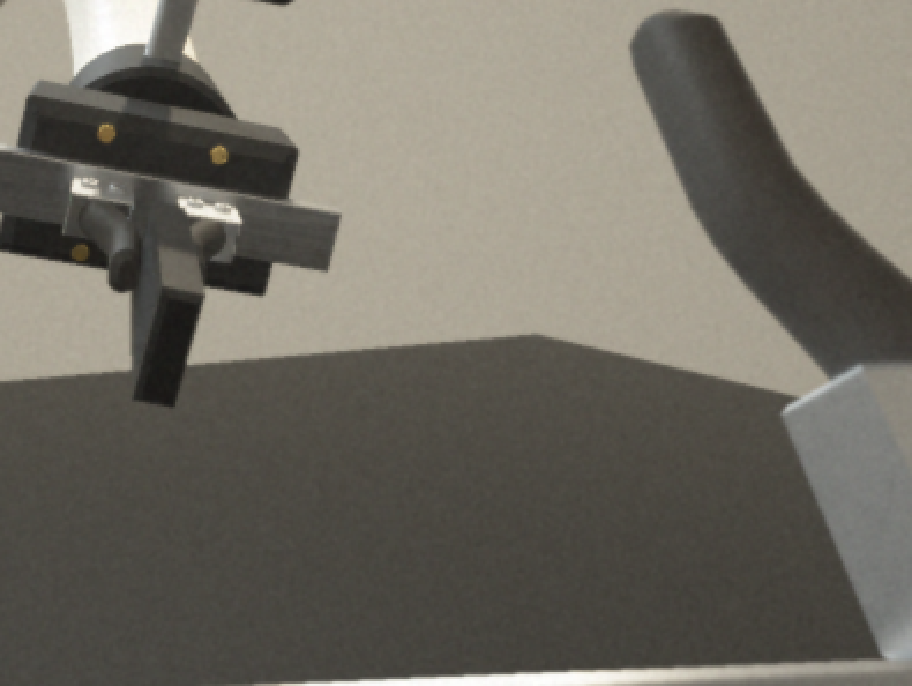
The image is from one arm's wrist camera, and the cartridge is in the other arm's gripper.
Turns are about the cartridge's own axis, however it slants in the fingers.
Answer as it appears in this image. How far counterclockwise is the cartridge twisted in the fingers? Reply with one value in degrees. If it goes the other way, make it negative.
-2
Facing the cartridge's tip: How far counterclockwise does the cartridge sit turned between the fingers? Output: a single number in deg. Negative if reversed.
-2
